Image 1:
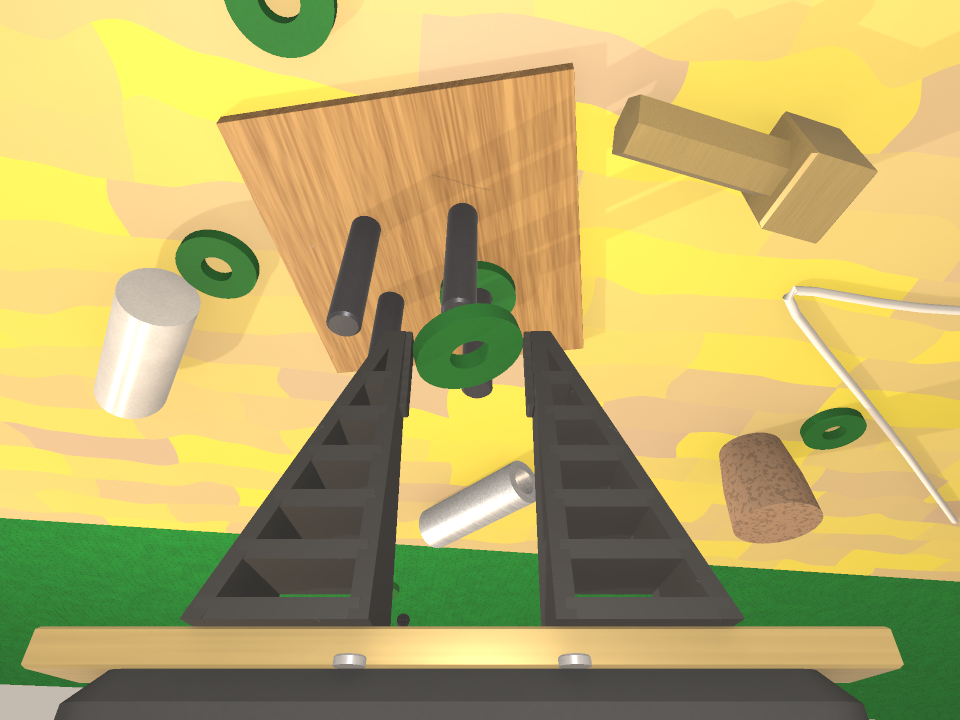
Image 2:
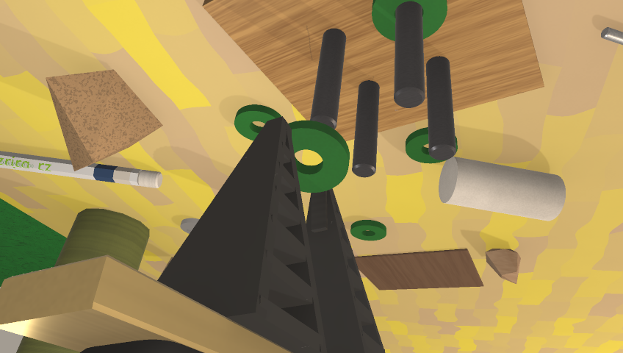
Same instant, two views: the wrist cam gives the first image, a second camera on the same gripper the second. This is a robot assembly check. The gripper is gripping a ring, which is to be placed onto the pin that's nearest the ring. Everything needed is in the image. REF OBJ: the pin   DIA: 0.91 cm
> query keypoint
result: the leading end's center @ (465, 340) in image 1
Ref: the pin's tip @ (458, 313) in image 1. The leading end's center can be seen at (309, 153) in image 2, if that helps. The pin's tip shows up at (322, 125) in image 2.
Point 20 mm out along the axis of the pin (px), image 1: (456, 372)
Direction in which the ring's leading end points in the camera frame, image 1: [-0.27, -0.76, 0.59]
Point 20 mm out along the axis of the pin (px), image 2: (316, 176)
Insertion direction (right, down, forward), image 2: [0.12, -0.84, 0.53]
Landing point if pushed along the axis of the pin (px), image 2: (313, 123)
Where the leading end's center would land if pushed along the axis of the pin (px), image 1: (466, 306)

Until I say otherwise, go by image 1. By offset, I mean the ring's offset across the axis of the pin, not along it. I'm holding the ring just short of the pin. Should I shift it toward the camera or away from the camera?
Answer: I should shift it away from the camera.

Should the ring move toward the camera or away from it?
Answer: away

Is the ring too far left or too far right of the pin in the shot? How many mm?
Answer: Right, 1.9 mm

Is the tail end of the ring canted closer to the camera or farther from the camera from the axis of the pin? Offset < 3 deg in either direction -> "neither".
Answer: Farther

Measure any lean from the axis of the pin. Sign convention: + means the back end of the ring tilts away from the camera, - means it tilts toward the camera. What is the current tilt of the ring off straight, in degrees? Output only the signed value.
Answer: +5

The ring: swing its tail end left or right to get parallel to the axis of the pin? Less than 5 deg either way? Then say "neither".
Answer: Left

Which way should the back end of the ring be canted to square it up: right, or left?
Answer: It should be canted left.
